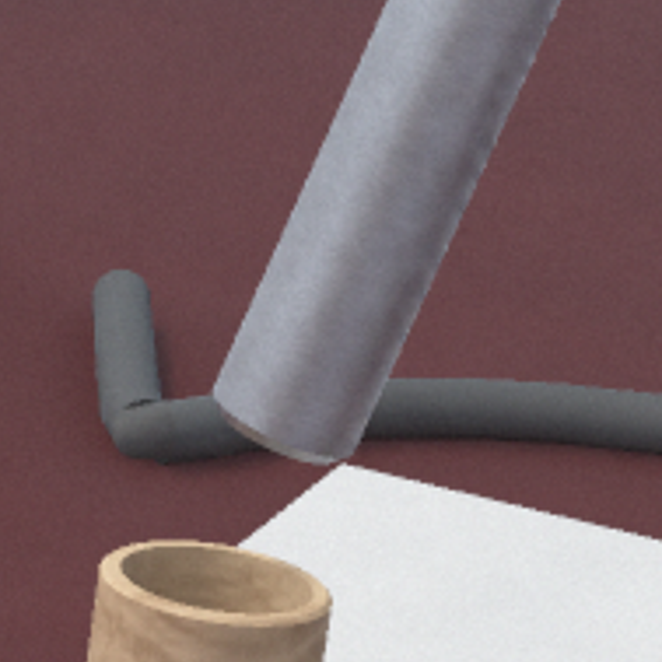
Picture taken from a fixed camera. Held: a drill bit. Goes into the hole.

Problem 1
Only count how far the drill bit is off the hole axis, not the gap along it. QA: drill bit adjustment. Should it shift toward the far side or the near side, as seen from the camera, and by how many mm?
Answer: Near side, 7.5 mm
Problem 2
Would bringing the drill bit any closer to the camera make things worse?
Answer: No
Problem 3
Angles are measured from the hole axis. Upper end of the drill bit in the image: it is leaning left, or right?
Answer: right
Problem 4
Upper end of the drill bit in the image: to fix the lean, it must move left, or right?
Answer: left
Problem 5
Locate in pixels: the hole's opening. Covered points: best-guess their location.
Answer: x=216, y=579
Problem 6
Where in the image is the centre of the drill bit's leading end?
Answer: x=277, y=434
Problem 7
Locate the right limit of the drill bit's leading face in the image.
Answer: x=333, y=458
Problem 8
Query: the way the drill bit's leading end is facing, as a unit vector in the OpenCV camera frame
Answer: [-0.37, 0.90, 0.24]
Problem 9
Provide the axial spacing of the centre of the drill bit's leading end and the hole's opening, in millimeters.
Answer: 10.0
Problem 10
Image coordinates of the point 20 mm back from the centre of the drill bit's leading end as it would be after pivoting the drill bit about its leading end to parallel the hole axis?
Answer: x=312, y=188
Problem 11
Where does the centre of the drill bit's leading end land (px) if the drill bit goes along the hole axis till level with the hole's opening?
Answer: x=259, y=555
